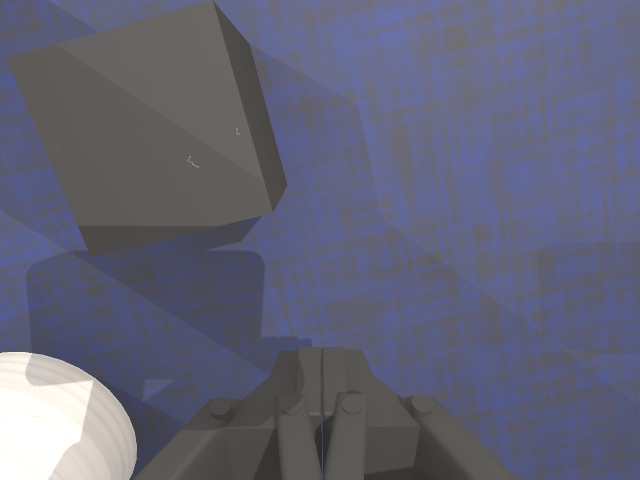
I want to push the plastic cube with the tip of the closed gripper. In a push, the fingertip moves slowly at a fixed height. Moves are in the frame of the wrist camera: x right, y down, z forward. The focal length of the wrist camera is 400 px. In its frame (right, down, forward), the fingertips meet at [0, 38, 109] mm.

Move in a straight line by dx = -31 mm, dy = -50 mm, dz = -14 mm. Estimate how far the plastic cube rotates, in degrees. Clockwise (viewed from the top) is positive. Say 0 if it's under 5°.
0
